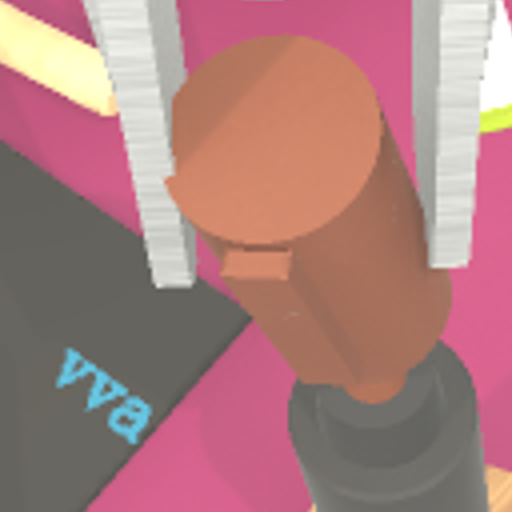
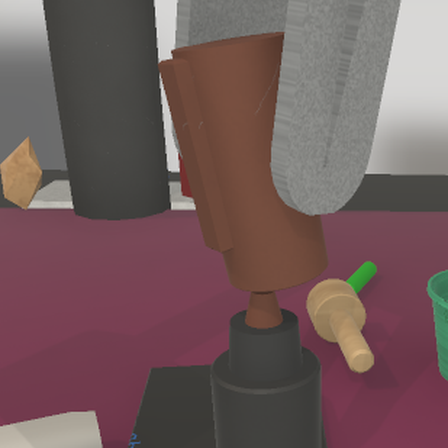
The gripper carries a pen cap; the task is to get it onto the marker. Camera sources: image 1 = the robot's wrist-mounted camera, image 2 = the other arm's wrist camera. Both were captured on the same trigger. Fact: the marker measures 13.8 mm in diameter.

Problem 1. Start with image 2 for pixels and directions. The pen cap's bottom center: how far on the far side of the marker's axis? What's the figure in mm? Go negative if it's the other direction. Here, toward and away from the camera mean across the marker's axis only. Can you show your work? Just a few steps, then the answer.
Image 2: bottom at (279, 271), marker at (262, 290)
Image 1: bottom at (362, 297), marker at (367, 346)
Let g be the gap along the axis, d the offset away from image 2's camera, and s the offset to the right in image 2
s ≈ 3.1 mm
In image 2 it looks 3.4 mm out along the axis: 0.93 g + 0.37 d - 0.01 s = 3.4
In image 1 it looks 0.6 mm across the axis (right is positive): -0.64 d + 0.77 s = 0.6
Solving: g = 2.6 mm, d = 2.8 mm
Answer: 2.8
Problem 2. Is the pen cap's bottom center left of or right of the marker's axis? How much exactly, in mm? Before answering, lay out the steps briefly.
Bottom at (279, 271), marker at (262, 290)
Gap along the axis ≈ 2.5 mm
Pushed straight on, it lands at (279, 283)
Its miss has a component of 17.2 px right
Scale that way ≈ 5.56 px/mm
Offset = 17.2 / 5.56 = 3.1 mm
Answer: Right, 3.1 mm
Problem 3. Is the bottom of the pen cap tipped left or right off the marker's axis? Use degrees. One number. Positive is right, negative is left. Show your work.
Bottom at (279, 271)
30 mm back along its center line: (243, 102)
If it were straight, that would be at (273, 99)
The difference has a component of 30.9 px left
At about 6.19 px/mm, that's 30.9 / 6.19 = 5.0 mm
Its upper end leans asin(5.0 / 30) = 10° that way, so its bottom points right
Answer: 10
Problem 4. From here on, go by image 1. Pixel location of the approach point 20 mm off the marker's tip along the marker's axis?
(345, 249)
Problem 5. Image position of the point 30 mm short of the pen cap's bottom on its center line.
(295, 181)
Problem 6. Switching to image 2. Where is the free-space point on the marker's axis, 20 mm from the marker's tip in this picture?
(258, 179)
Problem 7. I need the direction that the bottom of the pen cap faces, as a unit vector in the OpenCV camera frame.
[0.13, 0.88, 0.45]
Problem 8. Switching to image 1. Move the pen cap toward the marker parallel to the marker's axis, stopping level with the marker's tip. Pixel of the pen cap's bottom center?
(364, 309)
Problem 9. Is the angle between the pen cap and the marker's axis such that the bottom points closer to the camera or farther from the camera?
Farther
